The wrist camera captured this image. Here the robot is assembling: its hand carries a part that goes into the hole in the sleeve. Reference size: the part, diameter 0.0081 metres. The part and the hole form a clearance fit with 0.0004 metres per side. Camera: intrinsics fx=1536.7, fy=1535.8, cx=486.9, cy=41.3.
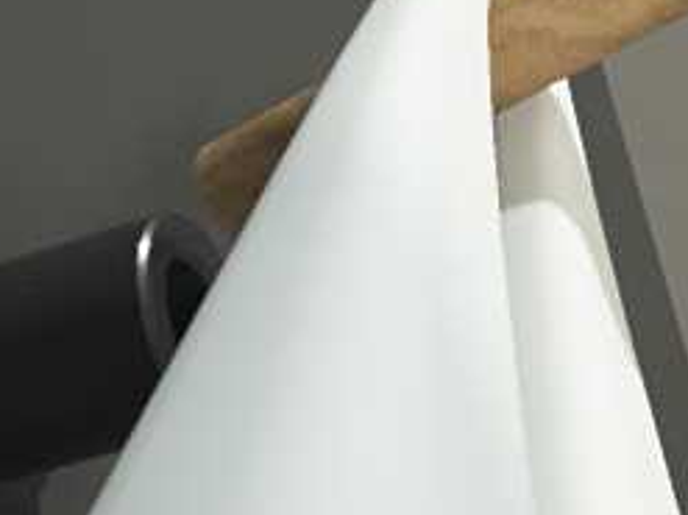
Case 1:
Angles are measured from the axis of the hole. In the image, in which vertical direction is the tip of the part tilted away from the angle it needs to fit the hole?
Down
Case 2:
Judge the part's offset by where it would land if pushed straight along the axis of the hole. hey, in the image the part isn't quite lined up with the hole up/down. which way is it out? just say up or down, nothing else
up
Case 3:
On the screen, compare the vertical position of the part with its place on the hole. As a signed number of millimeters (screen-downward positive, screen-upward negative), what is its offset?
-8.0 mm
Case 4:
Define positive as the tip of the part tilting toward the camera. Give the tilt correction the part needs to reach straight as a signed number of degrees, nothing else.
7
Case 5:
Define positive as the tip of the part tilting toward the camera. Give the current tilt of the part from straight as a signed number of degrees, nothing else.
-7
